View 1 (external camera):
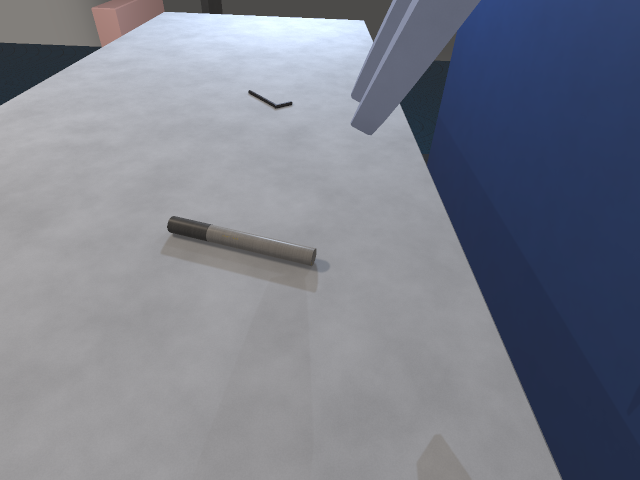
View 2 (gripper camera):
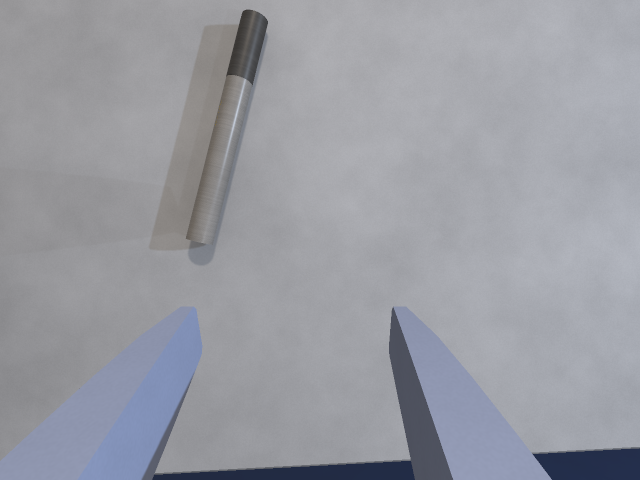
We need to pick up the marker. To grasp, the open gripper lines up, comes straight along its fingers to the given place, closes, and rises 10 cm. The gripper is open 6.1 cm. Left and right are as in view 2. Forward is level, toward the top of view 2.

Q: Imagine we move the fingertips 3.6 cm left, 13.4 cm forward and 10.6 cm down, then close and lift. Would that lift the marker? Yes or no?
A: Yes

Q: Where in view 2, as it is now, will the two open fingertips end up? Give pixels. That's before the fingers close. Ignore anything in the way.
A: [201, 73] and [300, 72]
